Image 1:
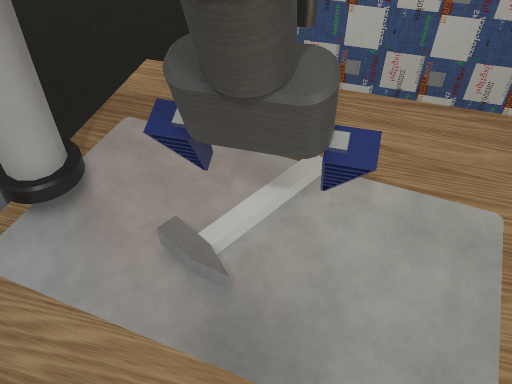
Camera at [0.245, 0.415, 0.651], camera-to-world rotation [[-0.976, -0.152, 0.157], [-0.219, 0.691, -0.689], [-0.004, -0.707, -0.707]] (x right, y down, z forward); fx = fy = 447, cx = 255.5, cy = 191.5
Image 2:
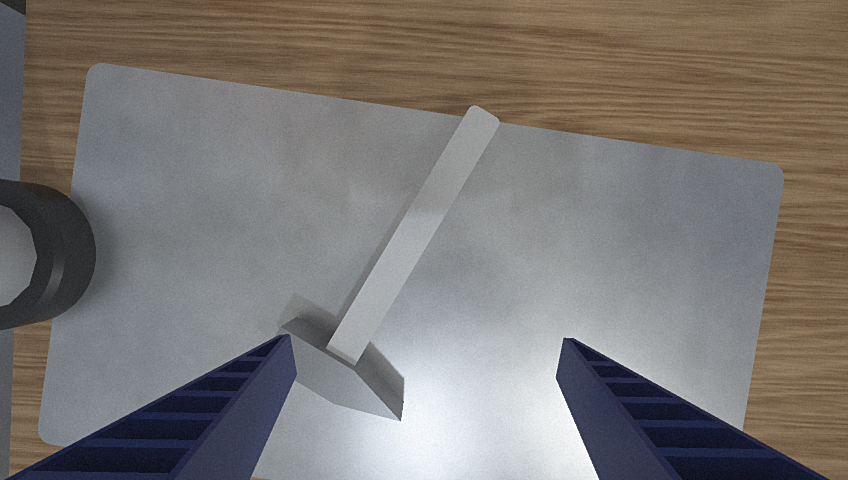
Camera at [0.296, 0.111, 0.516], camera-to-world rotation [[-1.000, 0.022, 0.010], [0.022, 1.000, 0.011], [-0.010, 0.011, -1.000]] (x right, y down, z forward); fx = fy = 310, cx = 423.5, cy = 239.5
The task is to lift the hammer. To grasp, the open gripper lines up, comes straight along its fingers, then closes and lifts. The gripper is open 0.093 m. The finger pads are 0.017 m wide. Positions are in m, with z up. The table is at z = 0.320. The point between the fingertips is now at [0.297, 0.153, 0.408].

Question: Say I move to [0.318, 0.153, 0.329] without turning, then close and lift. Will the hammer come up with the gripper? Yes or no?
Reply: No

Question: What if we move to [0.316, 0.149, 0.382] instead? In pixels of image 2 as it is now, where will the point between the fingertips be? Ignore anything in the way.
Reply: [382, 325]

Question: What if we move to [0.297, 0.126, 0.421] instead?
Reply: [423, 287]

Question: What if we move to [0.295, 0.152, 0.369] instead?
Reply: [431, 323]

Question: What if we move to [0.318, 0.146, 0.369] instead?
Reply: [381, 310]

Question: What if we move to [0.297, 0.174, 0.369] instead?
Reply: [427, 369]

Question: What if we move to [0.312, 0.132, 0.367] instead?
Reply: [394, 282]

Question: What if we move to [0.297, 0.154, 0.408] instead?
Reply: [426, 361]

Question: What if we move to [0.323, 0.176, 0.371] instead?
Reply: [372, 375]
